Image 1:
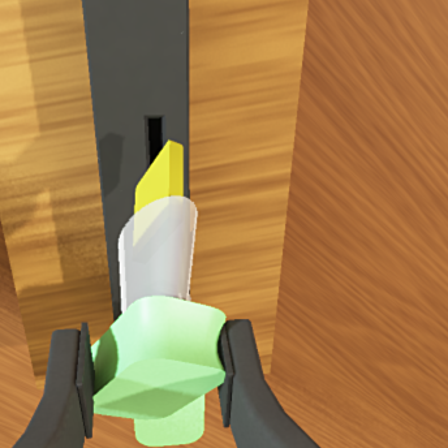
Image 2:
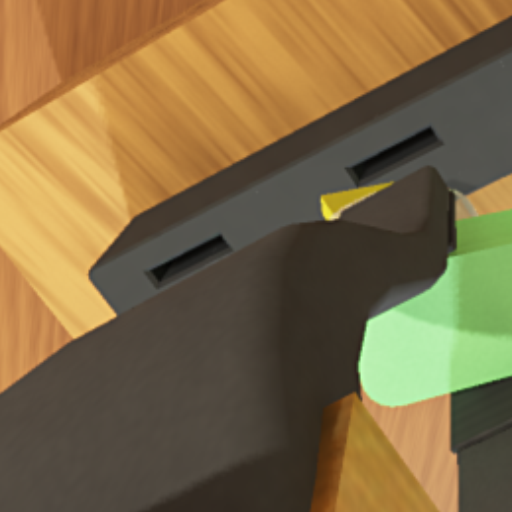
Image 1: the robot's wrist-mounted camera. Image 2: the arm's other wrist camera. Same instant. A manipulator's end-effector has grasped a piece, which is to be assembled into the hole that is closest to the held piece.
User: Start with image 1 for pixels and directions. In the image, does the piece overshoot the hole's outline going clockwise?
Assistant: Yes.

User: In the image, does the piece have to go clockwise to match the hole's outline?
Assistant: No.

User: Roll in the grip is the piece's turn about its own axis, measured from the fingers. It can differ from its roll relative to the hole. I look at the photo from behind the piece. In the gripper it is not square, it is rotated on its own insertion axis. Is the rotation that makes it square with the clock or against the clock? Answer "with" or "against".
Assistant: against

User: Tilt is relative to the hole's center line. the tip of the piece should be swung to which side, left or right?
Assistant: left

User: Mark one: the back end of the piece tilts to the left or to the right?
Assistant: left

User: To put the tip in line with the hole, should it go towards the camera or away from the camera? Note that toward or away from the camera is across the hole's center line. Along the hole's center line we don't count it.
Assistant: Away

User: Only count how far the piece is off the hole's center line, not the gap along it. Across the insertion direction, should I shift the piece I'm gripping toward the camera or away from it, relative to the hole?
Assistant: I should shift it away from the camera.

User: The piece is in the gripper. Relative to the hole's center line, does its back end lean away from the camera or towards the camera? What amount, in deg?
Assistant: 25 deg away

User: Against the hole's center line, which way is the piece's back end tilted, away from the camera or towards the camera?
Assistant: Away
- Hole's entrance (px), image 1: (156, 155)
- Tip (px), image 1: (158, 166)
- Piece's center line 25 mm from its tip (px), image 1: (156, 245)
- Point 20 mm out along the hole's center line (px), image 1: (159, 185)
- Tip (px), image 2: (370, 194)
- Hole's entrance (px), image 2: (394, 155)
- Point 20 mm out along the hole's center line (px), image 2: (381, 196)
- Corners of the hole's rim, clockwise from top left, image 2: (350, 169), (430, 128), (439, 142), (359, 182)
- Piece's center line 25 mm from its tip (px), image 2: (404, 233)
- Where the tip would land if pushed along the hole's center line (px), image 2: (380, 162)
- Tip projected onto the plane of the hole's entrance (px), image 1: (156, 143)
